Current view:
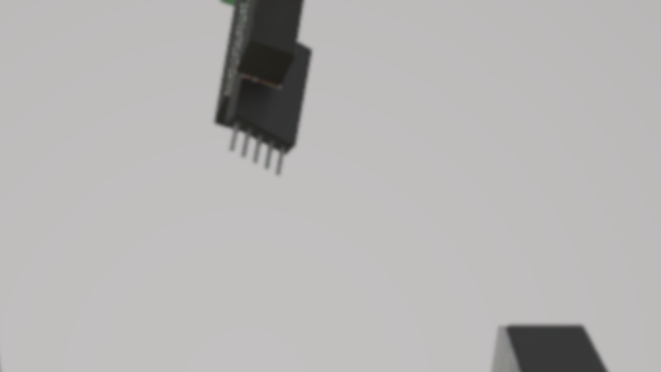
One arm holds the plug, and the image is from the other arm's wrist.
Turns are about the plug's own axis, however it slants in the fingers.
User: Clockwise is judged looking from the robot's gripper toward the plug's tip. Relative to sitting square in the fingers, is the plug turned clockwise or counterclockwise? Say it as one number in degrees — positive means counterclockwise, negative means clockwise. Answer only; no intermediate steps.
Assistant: +14
